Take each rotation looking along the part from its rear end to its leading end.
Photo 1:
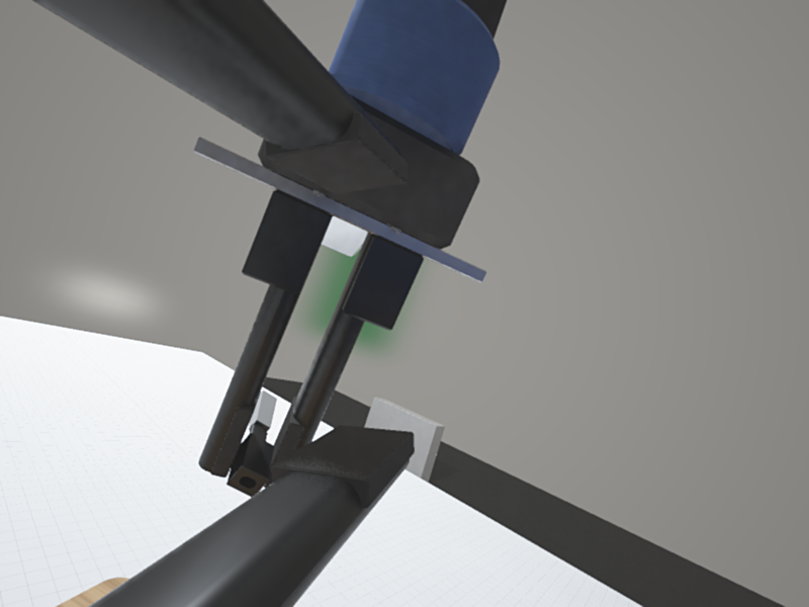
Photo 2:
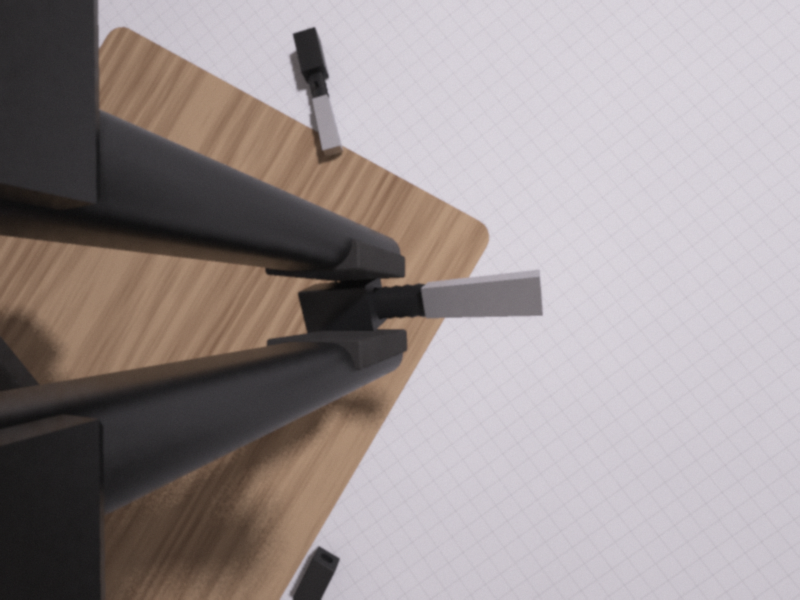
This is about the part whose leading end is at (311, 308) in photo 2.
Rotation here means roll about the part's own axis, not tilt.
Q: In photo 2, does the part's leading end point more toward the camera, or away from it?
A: away
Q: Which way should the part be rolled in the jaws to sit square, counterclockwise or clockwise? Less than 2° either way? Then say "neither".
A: clockwise
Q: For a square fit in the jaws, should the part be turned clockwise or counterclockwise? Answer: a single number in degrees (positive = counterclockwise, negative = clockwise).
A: -17
